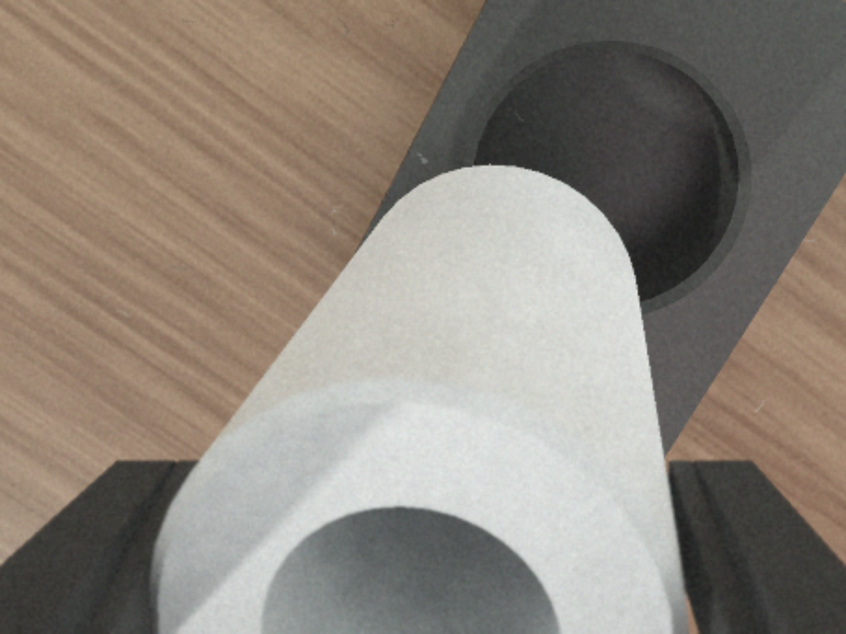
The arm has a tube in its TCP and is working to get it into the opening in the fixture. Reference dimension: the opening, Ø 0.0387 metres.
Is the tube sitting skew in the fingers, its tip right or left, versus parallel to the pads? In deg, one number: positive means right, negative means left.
6

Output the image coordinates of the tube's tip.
(495, 302)

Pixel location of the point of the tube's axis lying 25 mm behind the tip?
(476, 377)

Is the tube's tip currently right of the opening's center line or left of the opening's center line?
left

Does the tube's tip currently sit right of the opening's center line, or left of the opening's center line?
left

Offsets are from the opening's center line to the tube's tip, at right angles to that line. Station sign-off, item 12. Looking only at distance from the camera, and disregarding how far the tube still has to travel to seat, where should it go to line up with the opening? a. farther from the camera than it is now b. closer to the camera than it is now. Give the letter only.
b

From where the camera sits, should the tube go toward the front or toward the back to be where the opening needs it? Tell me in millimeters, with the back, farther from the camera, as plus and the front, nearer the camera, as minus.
-11 mm

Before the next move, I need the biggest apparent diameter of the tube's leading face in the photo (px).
281

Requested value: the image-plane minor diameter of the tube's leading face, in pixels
264

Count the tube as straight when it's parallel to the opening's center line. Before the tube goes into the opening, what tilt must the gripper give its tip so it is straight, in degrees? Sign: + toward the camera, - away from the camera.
+2°

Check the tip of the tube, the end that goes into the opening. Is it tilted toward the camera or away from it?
Away from it

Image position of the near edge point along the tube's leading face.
(473, 166)

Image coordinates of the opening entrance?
(606, 185)

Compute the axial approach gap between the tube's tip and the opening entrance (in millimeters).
13

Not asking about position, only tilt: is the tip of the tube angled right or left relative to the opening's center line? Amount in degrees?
4° right

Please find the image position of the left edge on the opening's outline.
(474, 204)

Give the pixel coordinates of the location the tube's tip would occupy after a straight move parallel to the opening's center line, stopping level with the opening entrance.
(496, 271)

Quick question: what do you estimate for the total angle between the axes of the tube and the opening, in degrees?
5
